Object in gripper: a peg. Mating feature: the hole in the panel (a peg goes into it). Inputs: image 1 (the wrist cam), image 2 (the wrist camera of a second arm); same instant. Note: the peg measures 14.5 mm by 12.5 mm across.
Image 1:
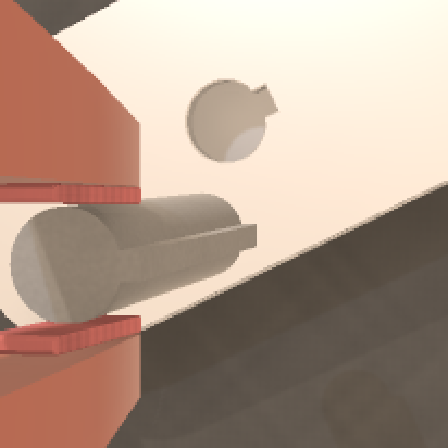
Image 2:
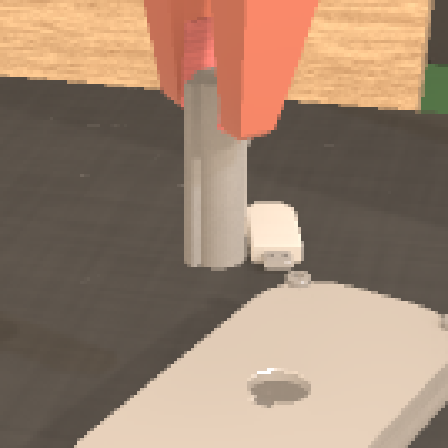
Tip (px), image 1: (202, 235)
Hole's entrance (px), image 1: (225, 121)
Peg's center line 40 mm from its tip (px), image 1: (78, 262)
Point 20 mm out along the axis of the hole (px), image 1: (183, 113)
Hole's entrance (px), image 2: (279, 386)
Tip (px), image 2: (218, 256)
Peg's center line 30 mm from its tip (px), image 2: (219, 133)
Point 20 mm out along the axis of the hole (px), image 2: (284, 311)
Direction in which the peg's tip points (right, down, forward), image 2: [0.06, 0.85, 0.53]
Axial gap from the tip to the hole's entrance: 27.3 mm
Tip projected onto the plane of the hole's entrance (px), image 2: (214, 357)
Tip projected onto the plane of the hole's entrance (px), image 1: (257, 227)
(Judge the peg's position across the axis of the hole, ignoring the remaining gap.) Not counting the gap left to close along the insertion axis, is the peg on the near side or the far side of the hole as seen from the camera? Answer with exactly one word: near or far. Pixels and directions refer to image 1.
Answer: near
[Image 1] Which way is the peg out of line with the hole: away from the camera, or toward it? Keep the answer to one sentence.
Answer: It is out of line toward the camera.
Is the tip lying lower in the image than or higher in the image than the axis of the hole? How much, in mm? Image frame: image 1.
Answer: Lower, 18.2 mm
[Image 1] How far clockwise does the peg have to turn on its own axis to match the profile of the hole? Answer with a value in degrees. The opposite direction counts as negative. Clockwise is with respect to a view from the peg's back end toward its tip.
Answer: -25.4
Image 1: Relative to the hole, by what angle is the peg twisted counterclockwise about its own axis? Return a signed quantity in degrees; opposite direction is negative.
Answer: -25.4
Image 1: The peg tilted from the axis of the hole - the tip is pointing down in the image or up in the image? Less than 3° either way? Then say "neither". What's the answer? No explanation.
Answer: neither
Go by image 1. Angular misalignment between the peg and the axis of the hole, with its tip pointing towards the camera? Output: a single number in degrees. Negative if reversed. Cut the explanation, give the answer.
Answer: -0.6
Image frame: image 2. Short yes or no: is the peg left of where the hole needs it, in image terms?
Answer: Yes
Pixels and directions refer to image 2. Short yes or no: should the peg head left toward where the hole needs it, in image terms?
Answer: No
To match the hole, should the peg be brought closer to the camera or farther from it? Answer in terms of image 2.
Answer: Closer
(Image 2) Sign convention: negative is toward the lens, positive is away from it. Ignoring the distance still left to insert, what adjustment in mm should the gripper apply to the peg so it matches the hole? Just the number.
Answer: -11.5
